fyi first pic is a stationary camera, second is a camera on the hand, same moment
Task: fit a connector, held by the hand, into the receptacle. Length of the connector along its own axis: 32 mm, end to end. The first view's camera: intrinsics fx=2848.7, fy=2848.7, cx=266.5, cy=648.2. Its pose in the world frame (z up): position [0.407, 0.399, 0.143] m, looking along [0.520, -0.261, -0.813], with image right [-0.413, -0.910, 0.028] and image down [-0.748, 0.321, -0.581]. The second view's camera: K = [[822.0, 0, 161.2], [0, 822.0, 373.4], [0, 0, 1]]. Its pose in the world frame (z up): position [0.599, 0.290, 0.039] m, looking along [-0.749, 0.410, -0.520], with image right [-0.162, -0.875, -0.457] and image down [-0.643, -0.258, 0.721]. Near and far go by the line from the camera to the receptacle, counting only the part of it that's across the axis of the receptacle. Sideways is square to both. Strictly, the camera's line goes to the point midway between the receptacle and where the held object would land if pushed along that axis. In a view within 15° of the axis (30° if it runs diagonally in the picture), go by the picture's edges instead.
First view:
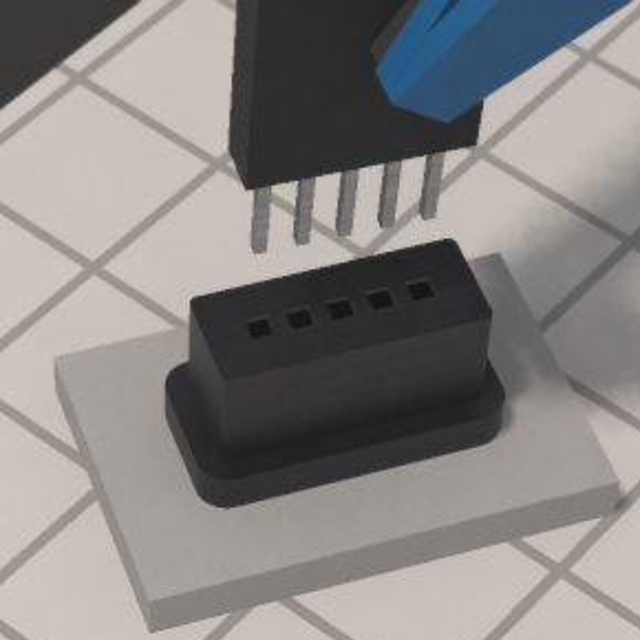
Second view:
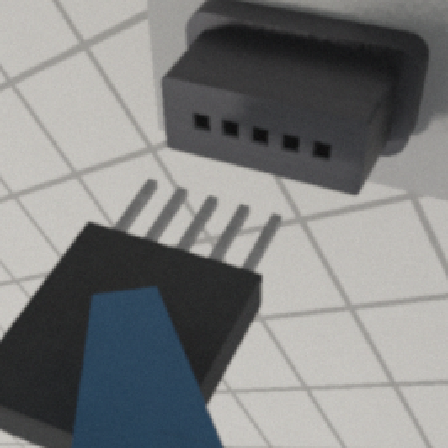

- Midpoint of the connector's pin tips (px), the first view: (343, 231)
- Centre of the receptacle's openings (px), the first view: (341, 307)
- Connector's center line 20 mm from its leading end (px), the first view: (364, 46)
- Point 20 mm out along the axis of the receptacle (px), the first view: (354, 129)
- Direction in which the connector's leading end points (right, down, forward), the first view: [-0.05, 0.55, 0.83]
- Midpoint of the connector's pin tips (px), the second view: (213, 200)
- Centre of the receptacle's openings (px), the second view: (259, 136)
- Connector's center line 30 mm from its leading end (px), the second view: (68, 427)
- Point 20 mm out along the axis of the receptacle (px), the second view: (176, 255)
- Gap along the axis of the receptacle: 10.2 mm
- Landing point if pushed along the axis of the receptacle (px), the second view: (253, 143)
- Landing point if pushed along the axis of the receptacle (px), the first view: (337, 319)
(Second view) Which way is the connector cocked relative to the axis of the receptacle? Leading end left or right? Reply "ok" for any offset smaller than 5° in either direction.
ok
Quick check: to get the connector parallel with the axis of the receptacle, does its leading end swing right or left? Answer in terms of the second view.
Right
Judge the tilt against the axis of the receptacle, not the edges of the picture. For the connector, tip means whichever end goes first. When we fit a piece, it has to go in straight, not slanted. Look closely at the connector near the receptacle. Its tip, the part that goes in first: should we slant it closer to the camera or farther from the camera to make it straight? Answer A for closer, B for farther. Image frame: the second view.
B
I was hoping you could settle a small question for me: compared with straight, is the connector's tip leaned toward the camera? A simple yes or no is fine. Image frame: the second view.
Yes
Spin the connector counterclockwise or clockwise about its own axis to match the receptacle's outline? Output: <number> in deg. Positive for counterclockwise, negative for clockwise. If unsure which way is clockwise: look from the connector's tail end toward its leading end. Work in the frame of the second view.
1.4
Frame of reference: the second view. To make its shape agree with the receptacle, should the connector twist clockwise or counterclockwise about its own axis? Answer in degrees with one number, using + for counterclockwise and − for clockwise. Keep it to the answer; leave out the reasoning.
1.4
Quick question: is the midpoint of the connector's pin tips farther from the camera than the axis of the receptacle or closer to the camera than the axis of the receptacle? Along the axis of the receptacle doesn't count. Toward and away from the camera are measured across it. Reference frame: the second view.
Farther
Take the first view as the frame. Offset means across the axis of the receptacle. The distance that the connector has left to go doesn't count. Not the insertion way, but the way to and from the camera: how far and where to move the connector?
1.3 mm farther from the camera
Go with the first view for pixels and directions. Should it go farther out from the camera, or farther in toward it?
Farther out from the camera, 1.3 mm.
